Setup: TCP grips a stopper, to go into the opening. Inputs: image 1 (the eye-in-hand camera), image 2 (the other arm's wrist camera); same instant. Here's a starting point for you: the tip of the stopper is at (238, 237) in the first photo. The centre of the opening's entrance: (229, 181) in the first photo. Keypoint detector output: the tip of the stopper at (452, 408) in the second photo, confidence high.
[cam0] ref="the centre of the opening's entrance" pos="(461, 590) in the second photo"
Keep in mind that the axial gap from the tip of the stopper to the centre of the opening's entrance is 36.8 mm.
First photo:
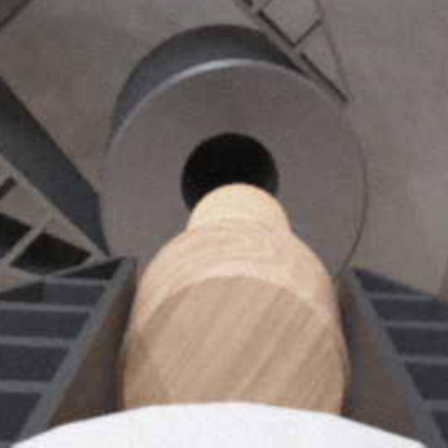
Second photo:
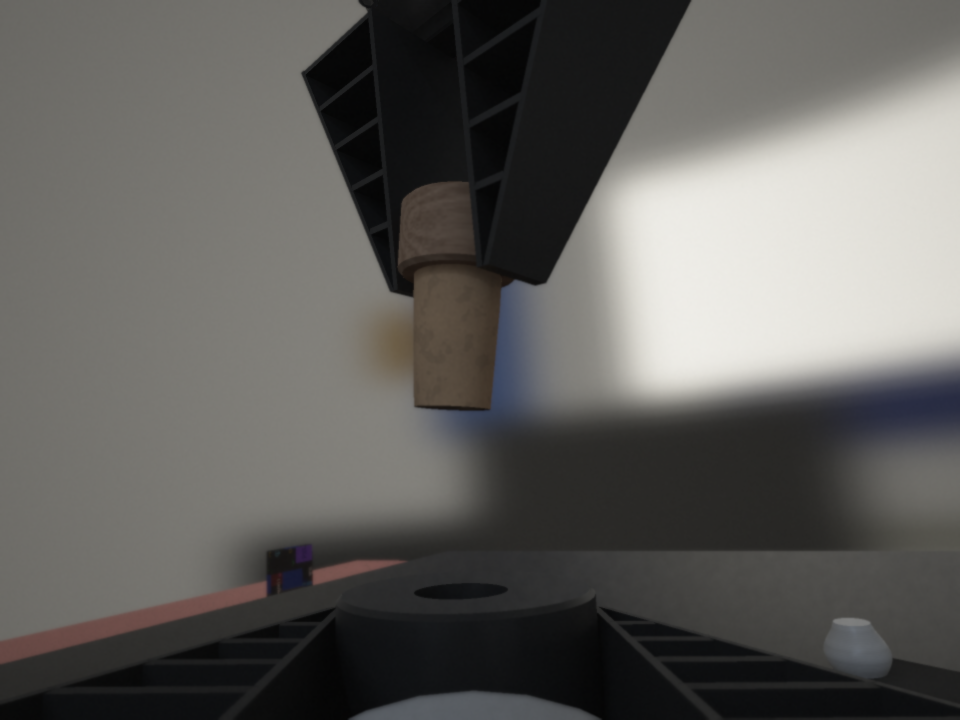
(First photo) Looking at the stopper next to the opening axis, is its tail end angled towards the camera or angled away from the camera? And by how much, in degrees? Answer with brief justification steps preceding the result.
If it were straight, the stopper would be seen about 21° from end-on
It's seen about 20° from end-on
Its tail end leans 21 - 20 = 1° towards the camera, so its tip points away from the camera
Answer: towards, 1 degree
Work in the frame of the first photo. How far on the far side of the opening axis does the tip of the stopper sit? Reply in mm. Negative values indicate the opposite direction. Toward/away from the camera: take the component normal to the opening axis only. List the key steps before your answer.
The first photo: tip at (238, 237), opening at (229, 181)
The second photo: tip at (452, 408), opening at (461, 590)
Let g be the gap along the axis, d the offset away from the first photo's camera, and s the offset to the right in the first photo
s ≈ -0.8 mm
In the first photo it looks 8.3 mm out along the axis: 0.31 g + 0.95 d + 0.01 s = 8.3
In the second photo it looks 35.8 mm out along the axis: 0.99 g + 0.13 d + 0.08 s = 35.8
Solving: g = 36.6 mm, d = -3.2 mm
Answer: -3.2
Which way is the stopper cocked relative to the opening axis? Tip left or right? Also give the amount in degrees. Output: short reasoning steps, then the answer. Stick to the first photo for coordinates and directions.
Tip at (238, 237)
30 mm back along its center line: (235, 325)
If it were straight, that would be at (259, 325)
The difference has a component of 22.8 px left
At about 8.07 px/mm, that's 22.8 / 8.07 = 2.8 mm
Its tail end leans asin(2.8 / 30) = 5° that way, so its tip points right
Answer: right, 5 degrees
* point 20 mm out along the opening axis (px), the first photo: (238, 217)
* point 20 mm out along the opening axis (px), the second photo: (458, 489)
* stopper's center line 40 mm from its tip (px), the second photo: (460, 226)
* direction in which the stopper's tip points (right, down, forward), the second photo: [-0.04, 0.99, -0.14]
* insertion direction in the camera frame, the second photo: [0.03, 0.98, -0.21]
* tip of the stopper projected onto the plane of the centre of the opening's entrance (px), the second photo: (455, 593)
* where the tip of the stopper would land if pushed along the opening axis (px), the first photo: (222, 167)
